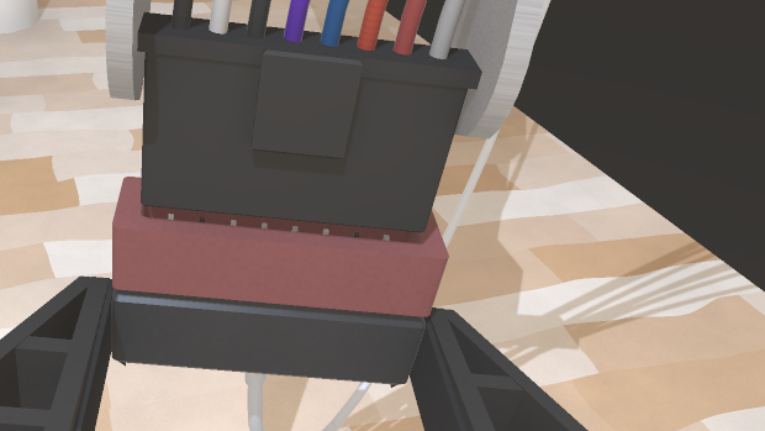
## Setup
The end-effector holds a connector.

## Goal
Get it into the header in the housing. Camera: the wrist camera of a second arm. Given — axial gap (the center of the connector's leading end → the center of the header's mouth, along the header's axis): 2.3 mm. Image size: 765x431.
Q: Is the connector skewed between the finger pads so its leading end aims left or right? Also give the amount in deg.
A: 0°
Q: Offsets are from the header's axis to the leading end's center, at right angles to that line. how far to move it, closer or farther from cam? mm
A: farther, 2 mm
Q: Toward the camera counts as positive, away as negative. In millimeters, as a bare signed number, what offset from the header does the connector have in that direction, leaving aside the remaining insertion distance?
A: 2
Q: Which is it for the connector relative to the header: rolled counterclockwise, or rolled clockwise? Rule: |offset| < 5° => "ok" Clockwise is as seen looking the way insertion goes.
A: ok
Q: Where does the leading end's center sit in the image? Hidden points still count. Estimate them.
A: (283, 207)
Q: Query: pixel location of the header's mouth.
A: (281, 216)
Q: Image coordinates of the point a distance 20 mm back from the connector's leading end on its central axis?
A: (308, 52)
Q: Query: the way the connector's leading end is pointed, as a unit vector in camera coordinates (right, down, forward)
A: [-0.11, 0.76, 0.63]
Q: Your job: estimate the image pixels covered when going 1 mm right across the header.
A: 7.5
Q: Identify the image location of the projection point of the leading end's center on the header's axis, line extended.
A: (284, 201)
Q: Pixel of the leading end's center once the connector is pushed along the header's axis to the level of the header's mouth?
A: (281, 222)
